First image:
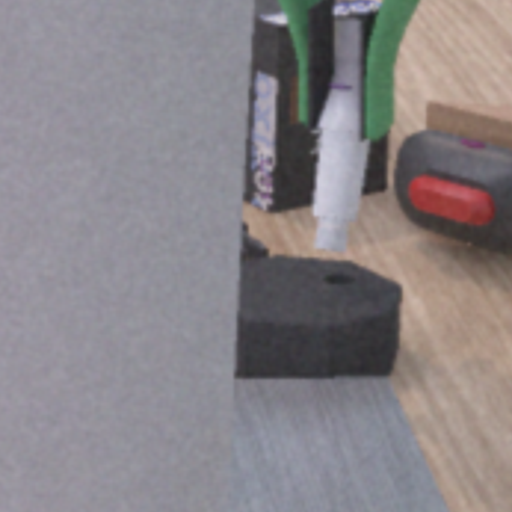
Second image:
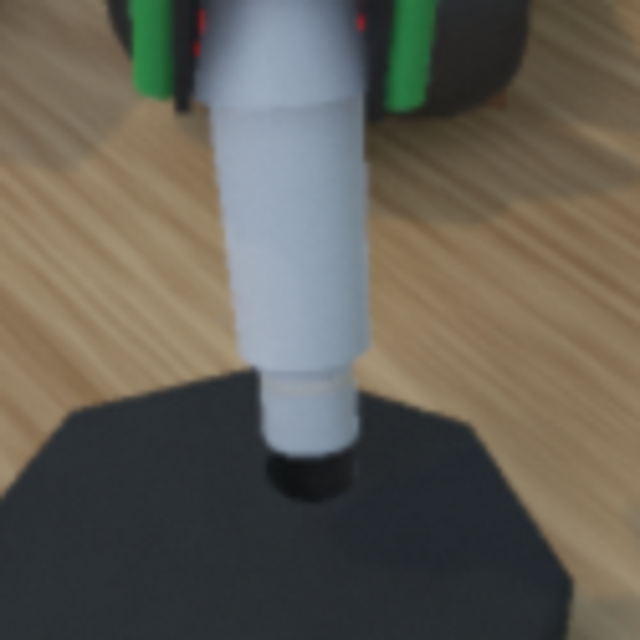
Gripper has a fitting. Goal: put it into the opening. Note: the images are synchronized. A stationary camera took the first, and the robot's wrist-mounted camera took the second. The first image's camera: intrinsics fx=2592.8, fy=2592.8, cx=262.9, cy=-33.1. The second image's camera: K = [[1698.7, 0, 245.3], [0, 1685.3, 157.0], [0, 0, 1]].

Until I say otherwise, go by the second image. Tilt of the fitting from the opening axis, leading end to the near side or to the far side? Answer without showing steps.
near side
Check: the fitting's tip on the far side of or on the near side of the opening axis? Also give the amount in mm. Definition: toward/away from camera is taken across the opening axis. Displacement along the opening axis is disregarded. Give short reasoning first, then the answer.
The second image: leading end at (311, 437), opening at (312, 468)
The first image: leading end at (330, 250), opening at (339, 279)
Let g be the gap along the axis, d the offset away from the second image's camera, and s the offset to the right in the second image
s ≈ 0.0 mm
In the second image it looks 2.7 mm out along the axis: 0.7 g + 0.71 d = 2.7
In the first image it looks 7.3 mm out along the axis: 0.94 g + 0.3 d - 0.16 s = 7.3
Solving: g = 9.6 mm, d = -5.6 mm
Final answer: near side, 5.6 mm
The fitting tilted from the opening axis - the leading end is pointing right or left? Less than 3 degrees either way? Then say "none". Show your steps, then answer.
Leading end at (311, 437)
30 mm back along its center line: (285, 97)
If it were straight, that would be at (315, 150)
The difference has a component of 31.8 px left
At about 12.76 px/mm, that's 31.8 / 12.76 = 2.5 mm
Its tail end leans asin(2.5 / 30) = 5° that way, so its leading end points right
Final answer: right
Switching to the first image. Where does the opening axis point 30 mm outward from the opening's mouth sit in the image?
(344, 169)
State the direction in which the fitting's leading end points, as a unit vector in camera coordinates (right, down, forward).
[-0.14, 0.98, -0.13]
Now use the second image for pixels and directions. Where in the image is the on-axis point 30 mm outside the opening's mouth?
(315, 206)
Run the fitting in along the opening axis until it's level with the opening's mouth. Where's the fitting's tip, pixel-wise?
(310, 515)
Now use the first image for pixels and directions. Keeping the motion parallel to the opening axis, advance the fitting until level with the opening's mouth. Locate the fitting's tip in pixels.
(328, 285)
